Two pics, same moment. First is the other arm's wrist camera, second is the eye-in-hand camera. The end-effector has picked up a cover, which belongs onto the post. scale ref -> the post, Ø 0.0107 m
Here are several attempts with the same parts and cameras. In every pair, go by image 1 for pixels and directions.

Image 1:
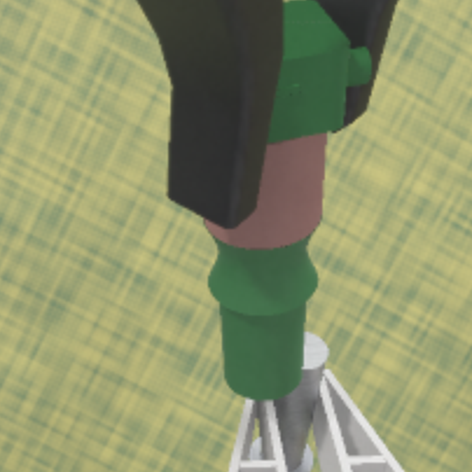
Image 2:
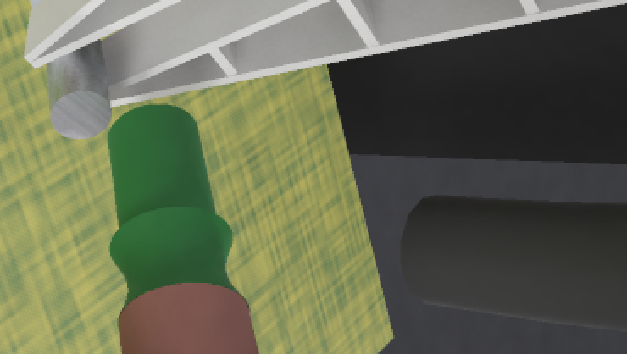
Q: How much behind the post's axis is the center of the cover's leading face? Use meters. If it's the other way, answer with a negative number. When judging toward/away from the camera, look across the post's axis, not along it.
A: -0.0103
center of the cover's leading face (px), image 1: [263, 372]
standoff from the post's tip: 0.0028 m

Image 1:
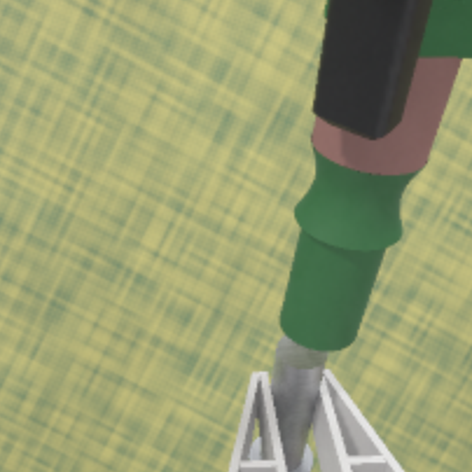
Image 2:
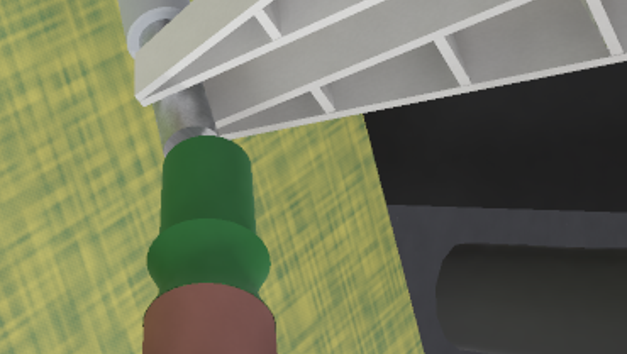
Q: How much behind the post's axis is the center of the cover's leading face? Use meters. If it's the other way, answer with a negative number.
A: -0.0016
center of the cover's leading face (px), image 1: [317, 327]
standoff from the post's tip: 0.0090 m

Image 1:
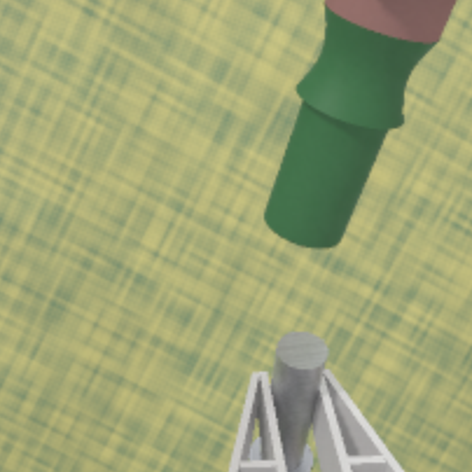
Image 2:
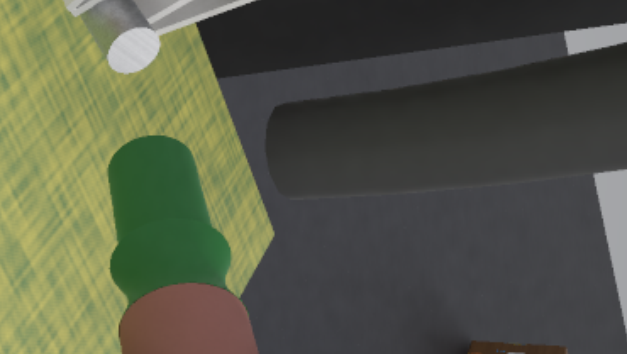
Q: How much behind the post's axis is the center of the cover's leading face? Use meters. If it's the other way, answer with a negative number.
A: 0.0082
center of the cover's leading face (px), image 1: [302, 227]
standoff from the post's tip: 0.0245 m

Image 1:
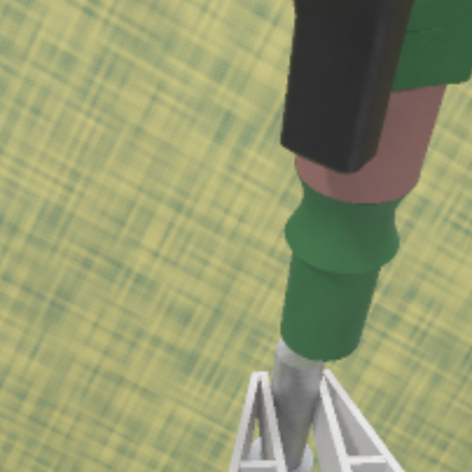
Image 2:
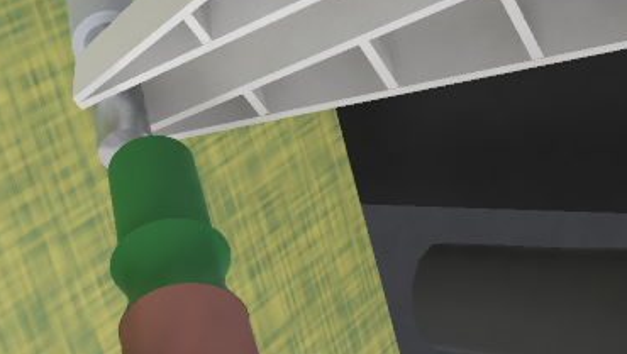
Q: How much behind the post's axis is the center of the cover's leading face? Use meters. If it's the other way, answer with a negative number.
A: -0.0042
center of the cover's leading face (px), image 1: [320, 332]
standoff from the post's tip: 0.0103 m

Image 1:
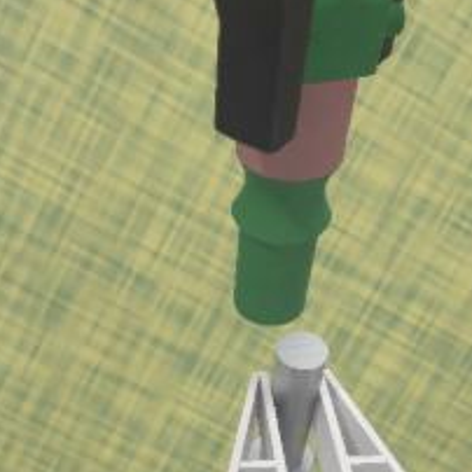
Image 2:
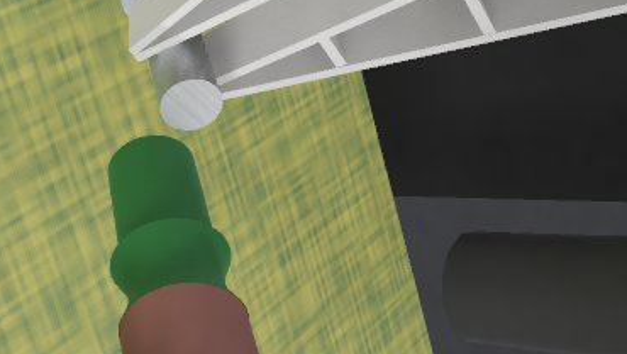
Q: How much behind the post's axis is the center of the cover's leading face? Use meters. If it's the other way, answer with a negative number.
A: 0.0106
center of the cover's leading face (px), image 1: [269, 301]
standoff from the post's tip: 0.0021 m

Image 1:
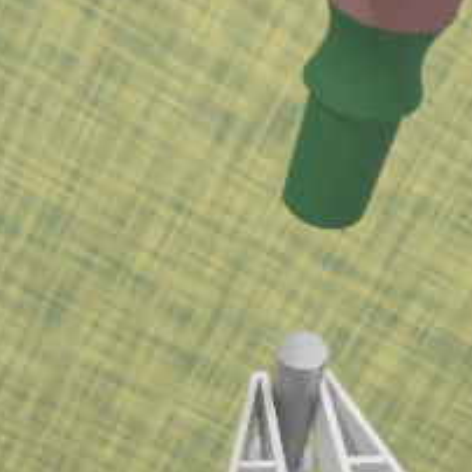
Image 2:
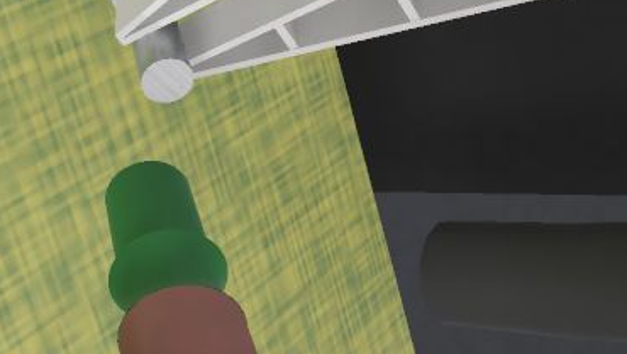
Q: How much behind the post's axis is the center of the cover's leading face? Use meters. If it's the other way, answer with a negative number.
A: 0.0087
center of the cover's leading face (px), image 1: [323, 200]
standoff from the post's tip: 0.0306 m
